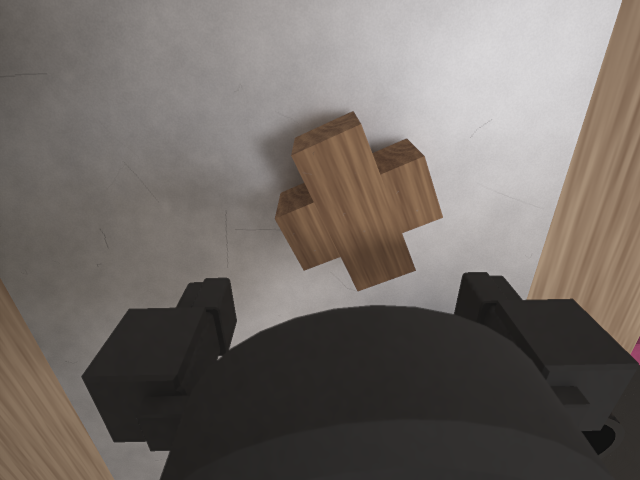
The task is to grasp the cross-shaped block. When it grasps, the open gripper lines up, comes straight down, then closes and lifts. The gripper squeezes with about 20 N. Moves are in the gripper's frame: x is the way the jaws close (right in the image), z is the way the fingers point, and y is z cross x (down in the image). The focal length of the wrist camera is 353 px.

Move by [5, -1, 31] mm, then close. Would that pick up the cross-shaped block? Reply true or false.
false
